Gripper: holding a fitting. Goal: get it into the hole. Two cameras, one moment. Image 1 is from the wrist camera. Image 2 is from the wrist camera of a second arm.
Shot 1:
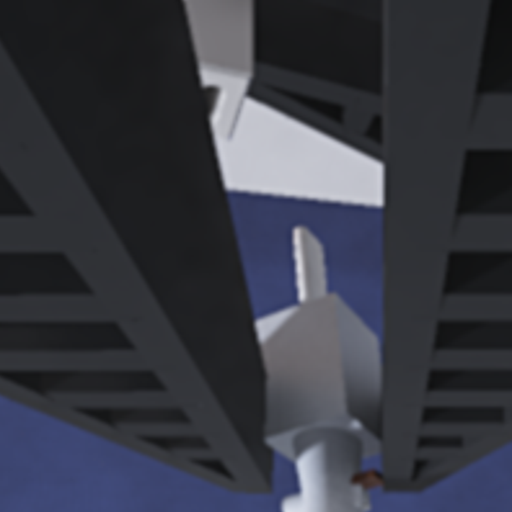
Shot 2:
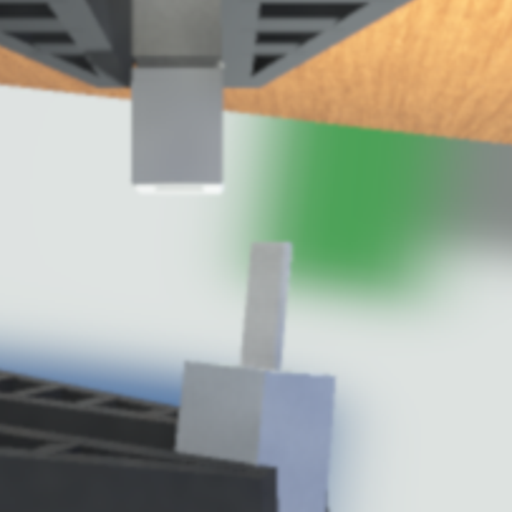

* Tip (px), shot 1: (308, 238)
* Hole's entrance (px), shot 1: (209, 105)
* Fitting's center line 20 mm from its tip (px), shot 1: (323, 396)
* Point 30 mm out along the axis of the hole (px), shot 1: (209, 379)
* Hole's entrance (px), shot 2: (178, 189)
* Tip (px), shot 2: (271, 242)
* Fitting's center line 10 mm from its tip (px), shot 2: (261, 347)
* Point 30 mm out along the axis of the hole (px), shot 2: (176, 467)
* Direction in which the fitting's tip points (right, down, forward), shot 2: [0.10, -0.98, 0.15]
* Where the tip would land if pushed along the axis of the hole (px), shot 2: (270, 172)
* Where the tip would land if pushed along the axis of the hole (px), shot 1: (306, 186)
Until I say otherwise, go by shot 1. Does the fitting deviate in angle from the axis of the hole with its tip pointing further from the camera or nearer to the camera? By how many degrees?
5 deg further
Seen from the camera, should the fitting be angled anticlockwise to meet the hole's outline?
No
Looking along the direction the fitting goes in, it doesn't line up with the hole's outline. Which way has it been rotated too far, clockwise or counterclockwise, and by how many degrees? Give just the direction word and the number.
counterclockwise 45
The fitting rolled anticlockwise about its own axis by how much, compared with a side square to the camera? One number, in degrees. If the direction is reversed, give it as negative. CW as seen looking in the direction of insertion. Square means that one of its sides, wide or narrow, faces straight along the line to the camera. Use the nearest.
26
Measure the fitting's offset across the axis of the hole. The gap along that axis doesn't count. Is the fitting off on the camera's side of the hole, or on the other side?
the other side
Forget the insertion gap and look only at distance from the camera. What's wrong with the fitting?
Too far from the camera.
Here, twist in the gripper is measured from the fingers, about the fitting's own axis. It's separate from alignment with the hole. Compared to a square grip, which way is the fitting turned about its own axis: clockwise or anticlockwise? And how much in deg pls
25 deg anticlockwise
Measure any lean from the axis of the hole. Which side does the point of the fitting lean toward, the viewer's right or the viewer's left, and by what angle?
The viewer's left, 3°
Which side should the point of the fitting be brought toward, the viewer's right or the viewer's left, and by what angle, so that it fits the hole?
The viewer's right, 3°
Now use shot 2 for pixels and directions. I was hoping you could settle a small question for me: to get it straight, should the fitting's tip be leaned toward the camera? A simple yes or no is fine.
Yes
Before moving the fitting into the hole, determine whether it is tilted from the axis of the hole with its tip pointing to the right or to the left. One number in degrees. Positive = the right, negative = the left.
6
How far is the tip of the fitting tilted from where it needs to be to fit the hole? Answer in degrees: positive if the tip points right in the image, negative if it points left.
+6°
